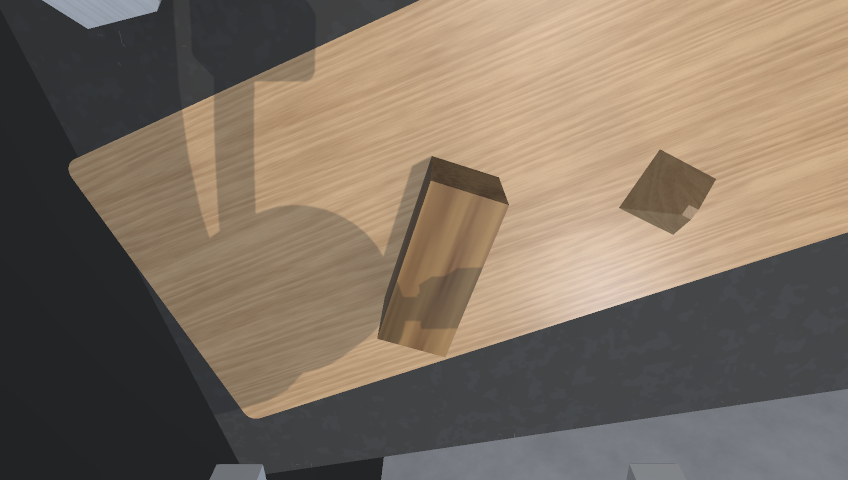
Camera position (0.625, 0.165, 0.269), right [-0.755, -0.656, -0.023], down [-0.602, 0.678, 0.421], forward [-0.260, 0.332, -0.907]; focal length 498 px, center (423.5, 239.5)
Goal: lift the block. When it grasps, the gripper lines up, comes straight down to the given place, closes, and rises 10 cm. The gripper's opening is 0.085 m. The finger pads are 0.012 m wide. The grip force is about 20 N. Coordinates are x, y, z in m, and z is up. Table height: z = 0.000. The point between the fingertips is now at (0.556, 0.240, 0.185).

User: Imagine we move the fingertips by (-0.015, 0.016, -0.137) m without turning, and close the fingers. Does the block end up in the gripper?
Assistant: No.

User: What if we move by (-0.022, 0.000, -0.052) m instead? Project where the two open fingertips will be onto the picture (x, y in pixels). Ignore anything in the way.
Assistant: (366, 381) and (613, 380)

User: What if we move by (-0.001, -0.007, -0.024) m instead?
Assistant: (311, 395) and (616, 394)

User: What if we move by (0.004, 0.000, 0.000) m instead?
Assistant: (256, 472) and (614, 472)
